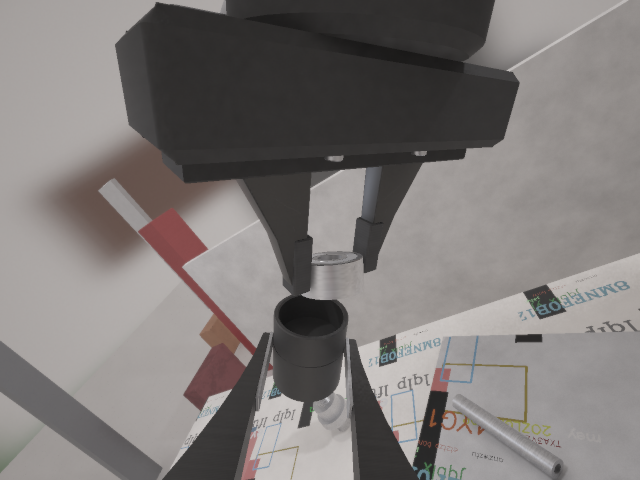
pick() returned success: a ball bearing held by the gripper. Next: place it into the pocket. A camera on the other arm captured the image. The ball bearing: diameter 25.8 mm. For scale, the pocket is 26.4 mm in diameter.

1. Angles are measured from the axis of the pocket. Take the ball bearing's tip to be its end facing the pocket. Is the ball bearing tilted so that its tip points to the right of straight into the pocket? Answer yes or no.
yes

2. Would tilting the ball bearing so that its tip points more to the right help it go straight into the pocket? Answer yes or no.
no

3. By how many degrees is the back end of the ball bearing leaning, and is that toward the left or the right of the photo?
9.3°, toward the left.

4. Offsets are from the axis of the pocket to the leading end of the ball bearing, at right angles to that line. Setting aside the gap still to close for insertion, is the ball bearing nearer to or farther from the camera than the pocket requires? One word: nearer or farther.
farther

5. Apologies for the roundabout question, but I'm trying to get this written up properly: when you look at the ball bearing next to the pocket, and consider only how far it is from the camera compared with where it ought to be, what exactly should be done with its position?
Move it closer to the camera

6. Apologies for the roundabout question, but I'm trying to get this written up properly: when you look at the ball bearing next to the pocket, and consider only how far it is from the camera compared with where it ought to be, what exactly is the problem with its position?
It's too far from the camera

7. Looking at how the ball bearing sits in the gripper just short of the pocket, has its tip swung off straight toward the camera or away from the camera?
Its tip has swung 16.8° toward the camera.

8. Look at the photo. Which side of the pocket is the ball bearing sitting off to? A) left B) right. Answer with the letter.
B

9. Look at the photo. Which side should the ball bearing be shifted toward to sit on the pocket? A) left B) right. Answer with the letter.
A
